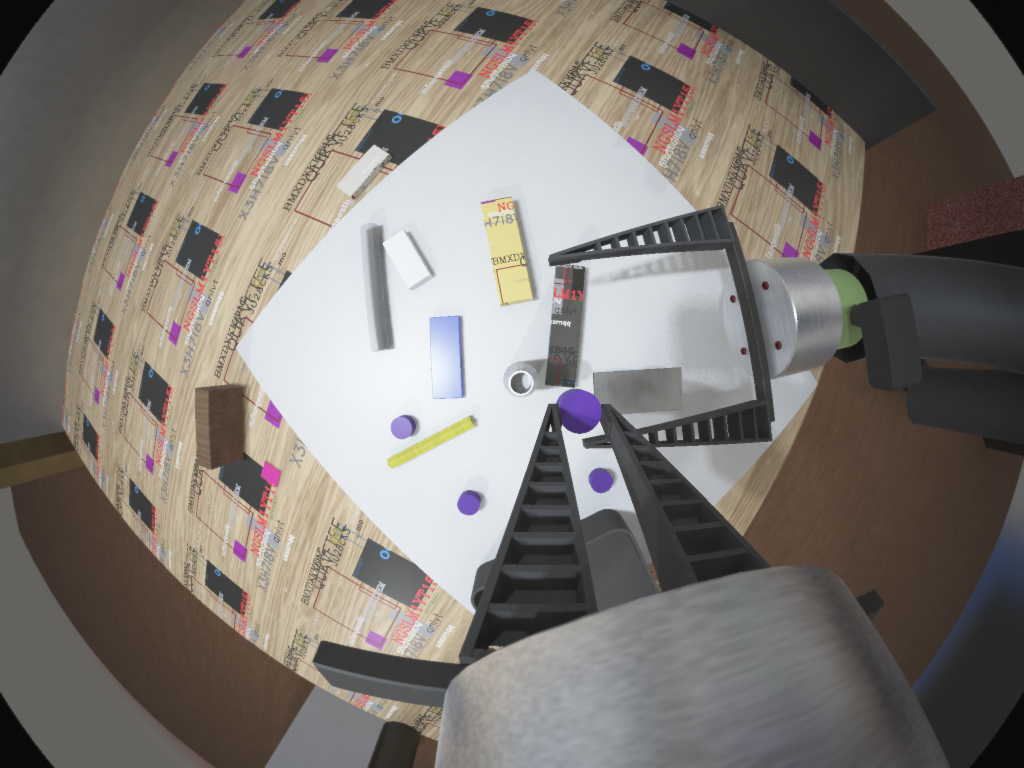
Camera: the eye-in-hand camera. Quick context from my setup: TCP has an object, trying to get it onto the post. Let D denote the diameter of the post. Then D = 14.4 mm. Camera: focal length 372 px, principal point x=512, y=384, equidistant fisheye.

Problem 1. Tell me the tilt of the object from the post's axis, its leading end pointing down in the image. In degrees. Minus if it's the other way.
1

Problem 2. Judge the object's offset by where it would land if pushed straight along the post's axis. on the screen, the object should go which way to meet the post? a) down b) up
b

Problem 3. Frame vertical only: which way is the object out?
Toward the bottom

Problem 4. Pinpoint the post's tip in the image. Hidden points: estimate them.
x=521, y=383

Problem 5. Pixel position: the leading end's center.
x=575, y=408

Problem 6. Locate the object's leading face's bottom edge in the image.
x=574, y=429

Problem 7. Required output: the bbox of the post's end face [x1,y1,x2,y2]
[508, 370, 534, 396]

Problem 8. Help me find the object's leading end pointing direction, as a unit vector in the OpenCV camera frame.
[-0.02, -0.05, 1.00]

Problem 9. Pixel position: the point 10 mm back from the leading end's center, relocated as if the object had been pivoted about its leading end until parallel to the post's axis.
x=578, y=411
